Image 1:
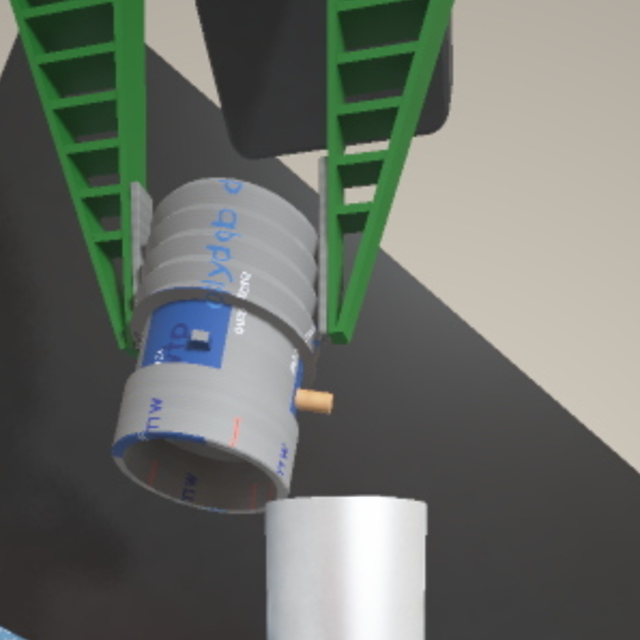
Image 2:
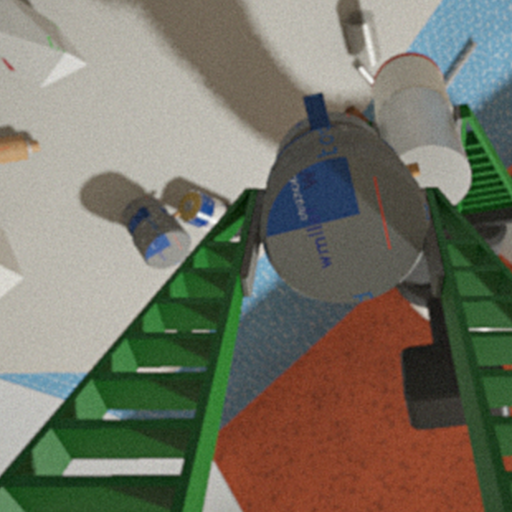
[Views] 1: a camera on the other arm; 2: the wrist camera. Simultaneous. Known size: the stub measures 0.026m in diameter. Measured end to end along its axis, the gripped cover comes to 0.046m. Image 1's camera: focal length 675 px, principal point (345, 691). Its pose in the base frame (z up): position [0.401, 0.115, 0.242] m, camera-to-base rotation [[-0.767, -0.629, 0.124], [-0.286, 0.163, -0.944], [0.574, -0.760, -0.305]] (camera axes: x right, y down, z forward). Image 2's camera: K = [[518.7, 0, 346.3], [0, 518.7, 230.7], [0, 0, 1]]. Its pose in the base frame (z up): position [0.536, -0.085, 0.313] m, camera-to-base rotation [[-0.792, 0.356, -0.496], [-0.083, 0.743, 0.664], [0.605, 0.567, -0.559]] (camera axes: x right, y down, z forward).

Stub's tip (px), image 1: (345, 505)
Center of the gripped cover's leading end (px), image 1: (201, 478)
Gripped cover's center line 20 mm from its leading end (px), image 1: (220, 378)
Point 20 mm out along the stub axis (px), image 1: (345, 374)
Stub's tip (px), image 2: (427, 182)
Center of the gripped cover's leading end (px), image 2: (331, 168)
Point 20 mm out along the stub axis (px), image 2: (436, 225)
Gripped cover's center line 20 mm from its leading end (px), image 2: (336, 191)
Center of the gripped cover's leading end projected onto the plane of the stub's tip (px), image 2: (331, 155)
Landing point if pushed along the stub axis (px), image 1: (203, 514)
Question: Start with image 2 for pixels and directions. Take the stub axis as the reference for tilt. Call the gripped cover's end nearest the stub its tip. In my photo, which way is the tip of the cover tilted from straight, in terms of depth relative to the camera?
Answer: Away from the camera
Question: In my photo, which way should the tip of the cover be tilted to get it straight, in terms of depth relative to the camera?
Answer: Toward the camera
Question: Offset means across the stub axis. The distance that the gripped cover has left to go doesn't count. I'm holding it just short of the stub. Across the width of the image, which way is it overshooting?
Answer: To the left.
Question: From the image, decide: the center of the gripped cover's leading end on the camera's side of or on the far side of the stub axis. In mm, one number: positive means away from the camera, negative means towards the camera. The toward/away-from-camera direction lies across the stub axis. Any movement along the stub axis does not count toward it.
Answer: -13.2
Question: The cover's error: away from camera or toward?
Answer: Toward the camera.
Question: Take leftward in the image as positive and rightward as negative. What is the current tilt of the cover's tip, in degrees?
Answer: 7°
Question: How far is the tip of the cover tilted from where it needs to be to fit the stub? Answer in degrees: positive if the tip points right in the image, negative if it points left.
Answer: -7°
